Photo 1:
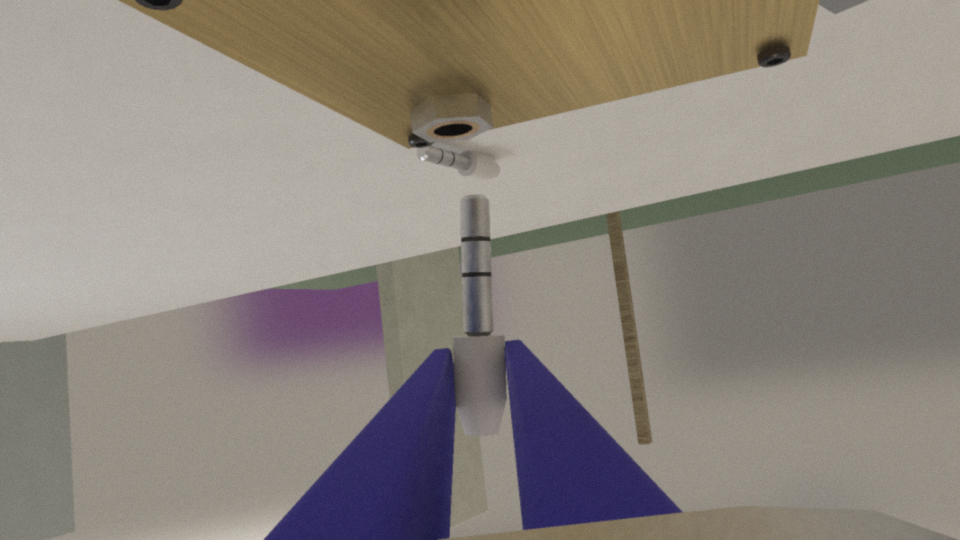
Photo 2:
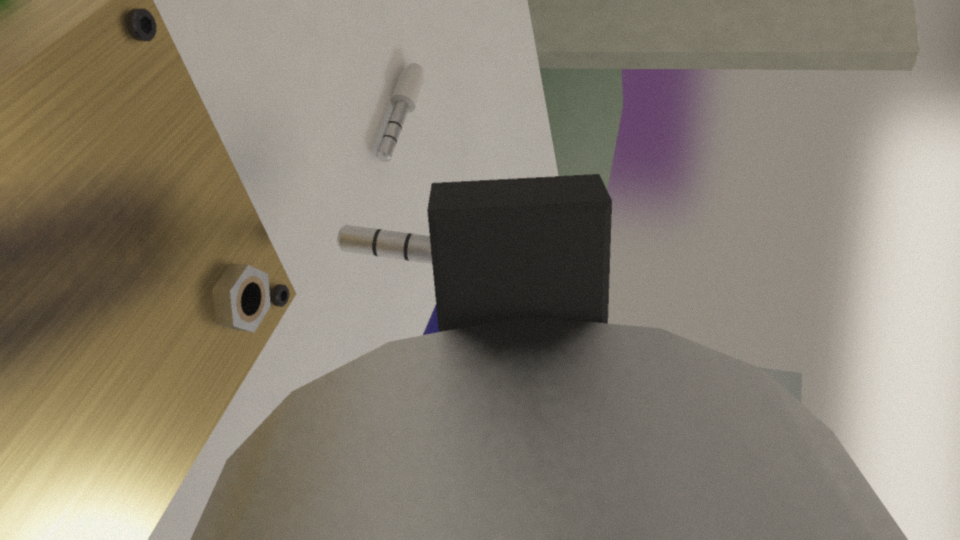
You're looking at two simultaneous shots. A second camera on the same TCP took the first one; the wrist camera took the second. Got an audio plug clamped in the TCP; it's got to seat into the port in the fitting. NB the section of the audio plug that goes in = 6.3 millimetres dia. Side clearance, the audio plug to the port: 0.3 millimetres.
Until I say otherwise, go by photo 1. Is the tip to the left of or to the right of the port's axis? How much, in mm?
right, 3 mm

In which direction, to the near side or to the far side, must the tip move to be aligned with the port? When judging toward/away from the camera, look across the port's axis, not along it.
near side

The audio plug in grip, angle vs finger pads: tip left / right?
right

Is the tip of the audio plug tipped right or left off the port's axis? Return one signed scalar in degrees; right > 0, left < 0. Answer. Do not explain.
5

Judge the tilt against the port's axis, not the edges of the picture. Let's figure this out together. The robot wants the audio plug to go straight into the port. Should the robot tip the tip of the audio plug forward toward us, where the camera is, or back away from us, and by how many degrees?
Back away from us, 4 degrees.

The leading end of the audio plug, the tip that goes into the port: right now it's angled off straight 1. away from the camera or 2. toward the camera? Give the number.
2
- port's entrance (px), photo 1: x=453, y=129
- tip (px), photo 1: x=474, y=196
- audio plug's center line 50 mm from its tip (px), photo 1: x=481, y=430
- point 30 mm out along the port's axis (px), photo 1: x=472, y=298
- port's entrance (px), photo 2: x=251, y=299
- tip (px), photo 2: x=341, y=237
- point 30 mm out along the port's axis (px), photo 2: x=385, y=315
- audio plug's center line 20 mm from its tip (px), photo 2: x=422, y=248
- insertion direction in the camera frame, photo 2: [-0.95, -0.09, 0.30]
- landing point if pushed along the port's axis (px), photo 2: x=319, y=235
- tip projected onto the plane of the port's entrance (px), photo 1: x=471, y=169

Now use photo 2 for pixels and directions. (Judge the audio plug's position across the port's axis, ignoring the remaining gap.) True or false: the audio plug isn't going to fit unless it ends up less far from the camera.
True

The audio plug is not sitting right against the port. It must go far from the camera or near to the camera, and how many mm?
Near to the camera, by 24 mm.
